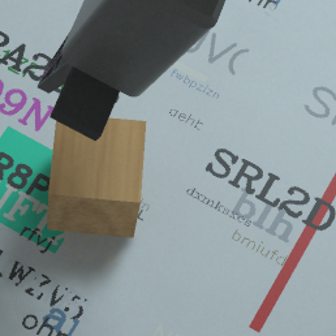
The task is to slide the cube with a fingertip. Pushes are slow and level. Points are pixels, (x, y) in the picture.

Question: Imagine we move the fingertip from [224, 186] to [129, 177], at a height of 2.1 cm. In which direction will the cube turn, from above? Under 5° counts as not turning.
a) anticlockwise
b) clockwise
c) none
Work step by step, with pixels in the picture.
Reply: In the picture, it goes mostly left.
The center of mass is at [95, 176].
The push's line passes through the center of mass.
Pushing left, through the center of mass, slides it with almost no turn.
Answer: c
